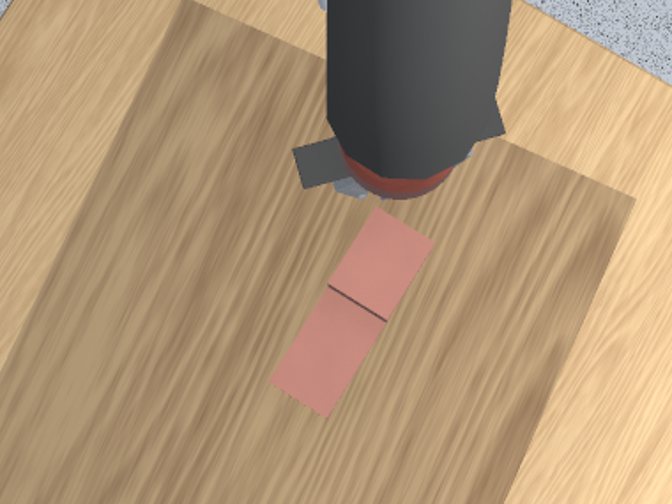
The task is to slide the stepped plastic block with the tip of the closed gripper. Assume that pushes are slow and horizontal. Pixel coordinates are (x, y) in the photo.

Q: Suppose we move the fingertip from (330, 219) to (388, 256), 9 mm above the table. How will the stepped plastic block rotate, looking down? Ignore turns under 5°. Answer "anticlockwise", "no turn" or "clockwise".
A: clockwise

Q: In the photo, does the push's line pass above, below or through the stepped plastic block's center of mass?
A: Above it

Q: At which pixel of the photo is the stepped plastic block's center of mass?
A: (360, 299)
